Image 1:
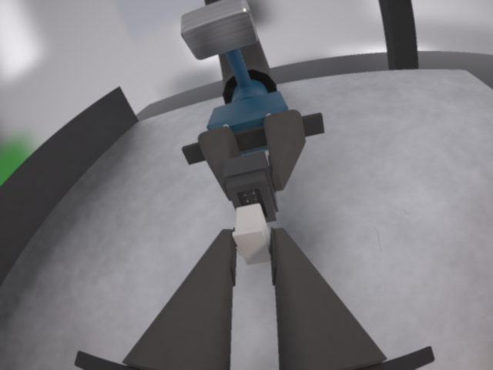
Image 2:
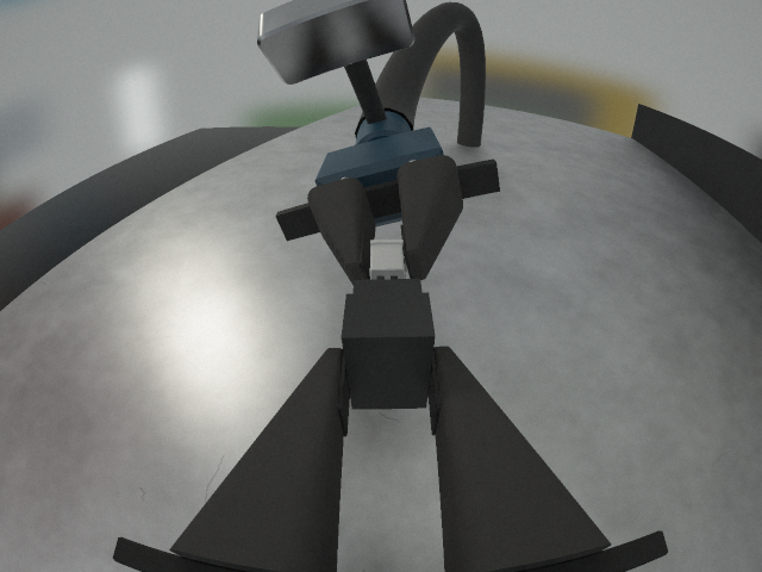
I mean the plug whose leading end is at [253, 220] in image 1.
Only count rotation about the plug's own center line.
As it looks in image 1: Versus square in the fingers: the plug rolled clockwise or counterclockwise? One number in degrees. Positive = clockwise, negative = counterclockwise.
-13.8
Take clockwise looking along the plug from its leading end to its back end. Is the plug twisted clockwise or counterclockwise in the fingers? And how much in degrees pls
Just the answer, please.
Clockwise, 13.8°
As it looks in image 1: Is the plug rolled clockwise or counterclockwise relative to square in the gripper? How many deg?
Counterclockwise, 13.8°
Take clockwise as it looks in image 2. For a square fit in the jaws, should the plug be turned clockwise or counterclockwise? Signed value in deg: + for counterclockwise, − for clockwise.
13.8
